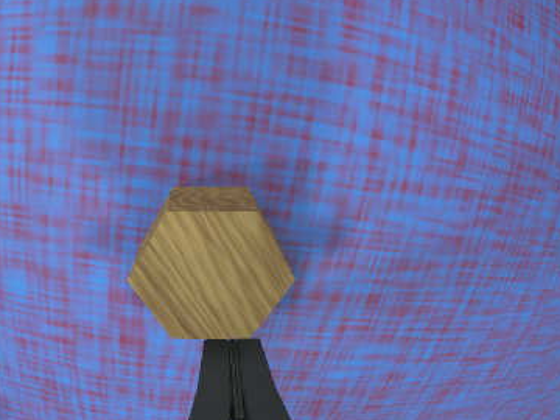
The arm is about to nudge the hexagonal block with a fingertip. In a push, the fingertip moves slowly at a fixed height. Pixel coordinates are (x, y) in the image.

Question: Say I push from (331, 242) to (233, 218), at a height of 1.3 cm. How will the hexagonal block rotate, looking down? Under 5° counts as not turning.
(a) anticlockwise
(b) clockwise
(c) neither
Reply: a
